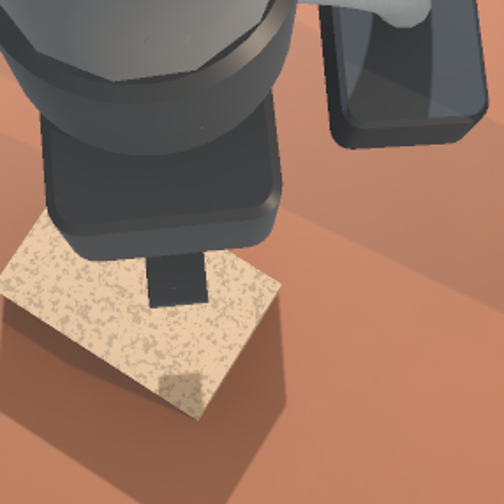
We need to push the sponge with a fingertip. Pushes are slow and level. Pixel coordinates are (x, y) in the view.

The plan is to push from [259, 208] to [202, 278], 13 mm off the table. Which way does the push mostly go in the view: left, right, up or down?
down

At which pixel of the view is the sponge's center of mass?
[139, 290]

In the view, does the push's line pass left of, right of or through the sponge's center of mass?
Right of it

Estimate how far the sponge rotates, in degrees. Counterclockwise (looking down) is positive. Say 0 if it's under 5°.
-15
